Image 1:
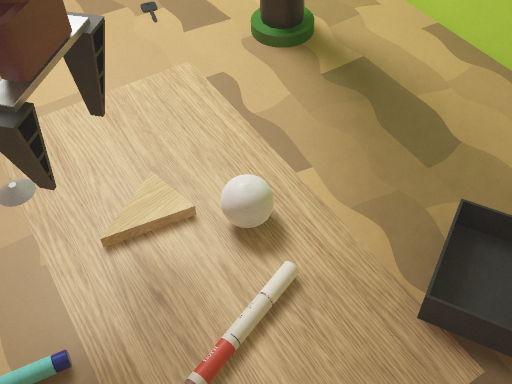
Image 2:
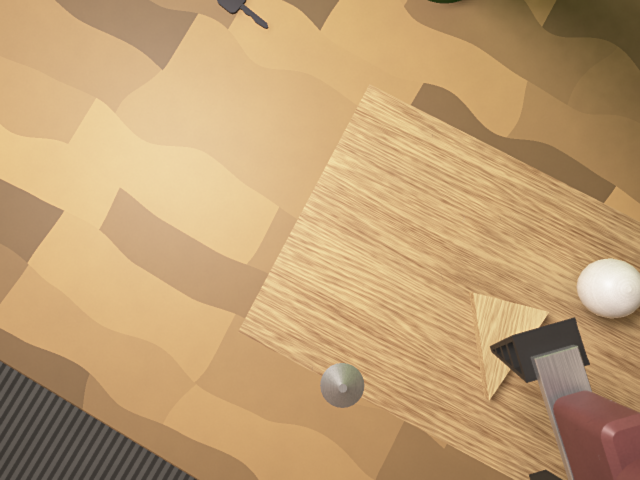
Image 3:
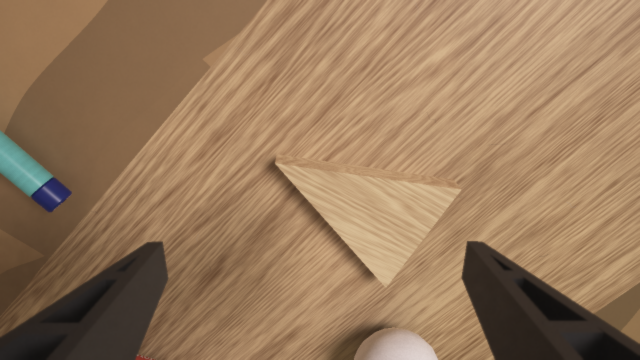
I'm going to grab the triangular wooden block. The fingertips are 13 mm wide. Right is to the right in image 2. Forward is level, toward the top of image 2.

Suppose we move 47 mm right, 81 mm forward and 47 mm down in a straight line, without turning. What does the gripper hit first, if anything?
Nothing
